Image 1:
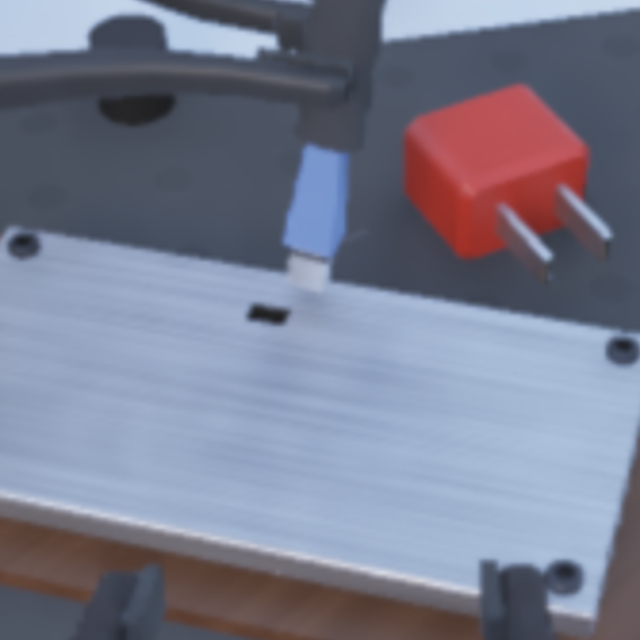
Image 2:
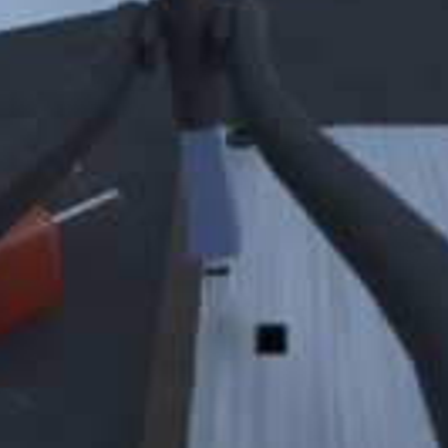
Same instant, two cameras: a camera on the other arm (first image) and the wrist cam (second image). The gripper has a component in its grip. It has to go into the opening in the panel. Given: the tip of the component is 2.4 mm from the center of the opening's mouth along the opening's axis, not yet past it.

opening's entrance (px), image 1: (267,314)
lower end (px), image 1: (307,282)
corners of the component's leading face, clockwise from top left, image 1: (293,270), (328,280), (321,293), (286,283)
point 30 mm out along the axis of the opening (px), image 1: (256,173)
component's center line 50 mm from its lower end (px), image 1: (345,25)
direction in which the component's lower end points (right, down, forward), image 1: [-0.14, 0.68, 0.72]
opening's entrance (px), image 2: (271,339)
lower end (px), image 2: (223,305)
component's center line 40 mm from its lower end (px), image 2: (193,50)
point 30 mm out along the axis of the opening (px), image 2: (267,159)
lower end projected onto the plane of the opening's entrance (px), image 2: (223,318)
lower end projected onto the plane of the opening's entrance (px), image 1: (308,292)

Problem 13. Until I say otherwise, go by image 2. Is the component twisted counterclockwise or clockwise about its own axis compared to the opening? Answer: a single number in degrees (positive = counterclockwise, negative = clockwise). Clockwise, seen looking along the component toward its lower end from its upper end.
0

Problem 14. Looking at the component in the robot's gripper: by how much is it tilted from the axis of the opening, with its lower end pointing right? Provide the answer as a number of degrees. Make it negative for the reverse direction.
4

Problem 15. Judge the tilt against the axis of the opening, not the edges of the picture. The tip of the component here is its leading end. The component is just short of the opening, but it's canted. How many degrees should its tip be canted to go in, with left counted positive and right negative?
+4°

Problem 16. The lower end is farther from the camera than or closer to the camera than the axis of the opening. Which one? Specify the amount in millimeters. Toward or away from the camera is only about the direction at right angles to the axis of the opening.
farther, 5.3 mm

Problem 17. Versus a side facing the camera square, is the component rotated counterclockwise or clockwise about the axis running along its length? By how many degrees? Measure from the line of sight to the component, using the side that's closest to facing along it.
Hard to tell from this view: somewhere between 25° clockwise and 4° counterclockwise. I'd look again from closer, or from another side.

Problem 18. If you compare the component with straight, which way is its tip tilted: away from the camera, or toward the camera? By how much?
Toward the camera, 8 degrees

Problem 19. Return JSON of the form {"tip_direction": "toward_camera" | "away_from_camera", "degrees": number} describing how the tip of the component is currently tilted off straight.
{"tip_direction": "toward_camera", "degrees": 8}

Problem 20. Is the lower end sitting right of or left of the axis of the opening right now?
left

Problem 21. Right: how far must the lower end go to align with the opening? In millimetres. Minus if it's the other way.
7.0

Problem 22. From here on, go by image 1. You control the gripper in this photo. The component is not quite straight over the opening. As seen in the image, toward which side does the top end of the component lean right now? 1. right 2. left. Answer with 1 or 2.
1

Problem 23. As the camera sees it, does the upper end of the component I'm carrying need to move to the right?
No
